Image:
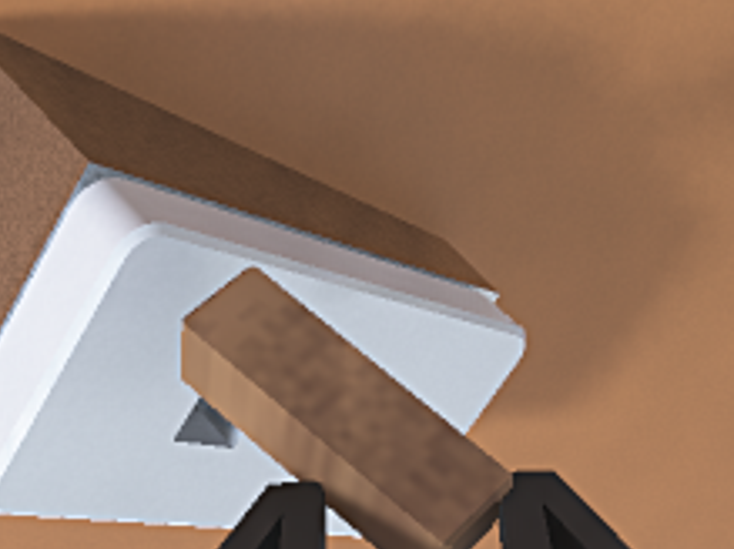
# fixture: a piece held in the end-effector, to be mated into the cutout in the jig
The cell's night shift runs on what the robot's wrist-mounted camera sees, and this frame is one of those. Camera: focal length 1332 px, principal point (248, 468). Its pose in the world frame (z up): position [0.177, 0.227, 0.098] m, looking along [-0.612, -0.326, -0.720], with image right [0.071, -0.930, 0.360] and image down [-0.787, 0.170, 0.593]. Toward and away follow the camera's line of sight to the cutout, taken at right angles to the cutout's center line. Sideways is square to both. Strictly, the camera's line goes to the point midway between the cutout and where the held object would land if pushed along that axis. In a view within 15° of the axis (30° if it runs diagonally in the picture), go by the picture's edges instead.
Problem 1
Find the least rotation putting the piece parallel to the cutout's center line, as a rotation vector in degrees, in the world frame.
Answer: [-15, 9, 0]
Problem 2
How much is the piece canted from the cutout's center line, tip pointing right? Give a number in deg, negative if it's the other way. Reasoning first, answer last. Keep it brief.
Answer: Tip at (212, 319)
30 mm back along its center line: (451, 520)
If it were straight, that would be at (402, 524)
The difference has a component of 43.1 px right
At about 11.67 px/mm, that's 43.1 / 11.67 = 3.7 mm
Its back end leans asin(3.7 / 30) = 7° that way, so its tip points left
So: -7
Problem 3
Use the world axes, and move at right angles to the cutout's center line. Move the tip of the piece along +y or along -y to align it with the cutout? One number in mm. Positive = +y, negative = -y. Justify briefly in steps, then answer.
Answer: Move right ≈ -5.3 mm, along [0.60, -0.79, -0.10]
Move to the far side ≈ 20.3 mm, along [-0.79, -0.57, -0.22]
y: -5.3 × -0.79 + 20.3 × -0.57 = -7.4 mm
So: -7.4
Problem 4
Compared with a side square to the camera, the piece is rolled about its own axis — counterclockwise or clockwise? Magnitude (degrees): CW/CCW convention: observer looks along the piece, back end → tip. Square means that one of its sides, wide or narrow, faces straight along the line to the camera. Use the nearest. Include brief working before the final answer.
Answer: Across its tip, its midline runs from (181, 344) to (243, 295)
Square to the camera, that would run from (185, 353) to (240, 285)
So it's rolled about 28° clockwise
So: 28° clockwise
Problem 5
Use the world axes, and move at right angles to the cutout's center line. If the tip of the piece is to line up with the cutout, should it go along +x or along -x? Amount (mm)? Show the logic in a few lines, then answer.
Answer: Move right ≈ -5.3 mm, along [0.60, -0.79, -0.10]
Move to the far side ≈ 20.3 mm, along [-0.79, -0.57, -0.22]
x: -5.3 × 0.6 + 20.3 × -0.79 = -19.2 mm
So: 19.2 mm -x
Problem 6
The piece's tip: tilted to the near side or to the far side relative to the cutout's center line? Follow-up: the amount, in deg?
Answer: 16° to the near side
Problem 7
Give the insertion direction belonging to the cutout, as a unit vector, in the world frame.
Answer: [0.11, 0.21, -0.97]
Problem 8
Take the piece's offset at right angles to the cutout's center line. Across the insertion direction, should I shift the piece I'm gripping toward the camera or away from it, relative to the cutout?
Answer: I should shift it away from the camera.
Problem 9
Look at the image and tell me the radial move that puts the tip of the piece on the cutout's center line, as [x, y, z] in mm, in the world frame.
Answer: [-19.3, -7.4, -3.9]
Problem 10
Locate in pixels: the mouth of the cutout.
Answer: (225, 410)
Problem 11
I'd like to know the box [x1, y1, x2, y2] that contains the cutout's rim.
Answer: [172, 369, 277, 448]
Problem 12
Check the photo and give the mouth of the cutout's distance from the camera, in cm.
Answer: 14.8 cm
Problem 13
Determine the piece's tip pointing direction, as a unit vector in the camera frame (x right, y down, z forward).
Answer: [-0.71, -0.63, 0.31]
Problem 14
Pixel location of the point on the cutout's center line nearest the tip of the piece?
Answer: (255, 444)
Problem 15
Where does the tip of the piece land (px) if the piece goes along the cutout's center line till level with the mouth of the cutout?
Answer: (180, 284)
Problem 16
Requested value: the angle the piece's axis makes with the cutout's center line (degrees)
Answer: 18
